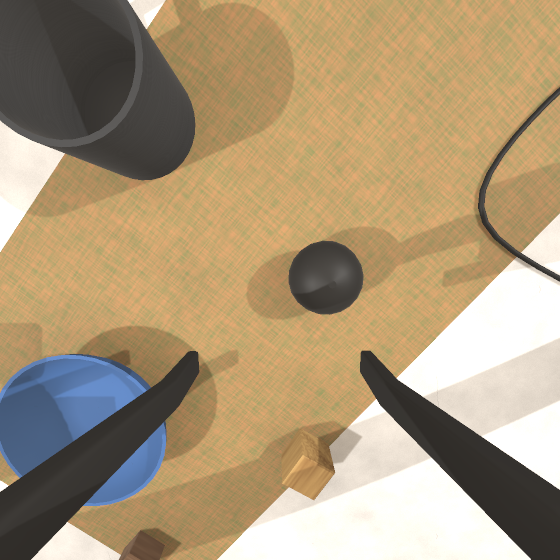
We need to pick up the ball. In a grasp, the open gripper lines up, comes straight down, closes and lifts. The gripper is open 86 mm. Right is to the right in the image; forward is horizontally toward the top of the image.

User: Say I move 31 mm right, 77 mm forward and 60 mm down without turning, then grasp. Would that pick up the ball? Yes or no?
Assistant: No

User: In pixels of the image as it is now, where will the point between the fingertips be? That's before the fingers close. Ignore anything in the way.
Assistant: (322, 221)

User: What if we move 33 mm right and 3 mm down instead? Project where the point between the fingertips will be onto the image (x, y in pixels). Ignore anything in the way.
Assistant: (339, 359)

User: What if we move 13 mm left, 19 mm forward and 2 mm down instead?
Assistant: (255, 327)

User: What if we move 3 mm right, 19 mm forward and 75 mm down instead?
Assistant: (282, 295)

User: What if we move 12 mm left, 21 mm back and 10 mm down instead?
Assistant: (259, 387)

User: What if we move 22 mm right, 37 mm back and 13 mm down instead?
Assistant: (315, 408)

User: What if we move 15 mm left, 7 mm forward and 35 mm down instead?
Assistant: (257, 327)

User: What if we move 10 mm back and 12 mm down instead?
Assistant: (279, 368)

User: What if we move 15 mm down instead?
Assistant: (279, 350)
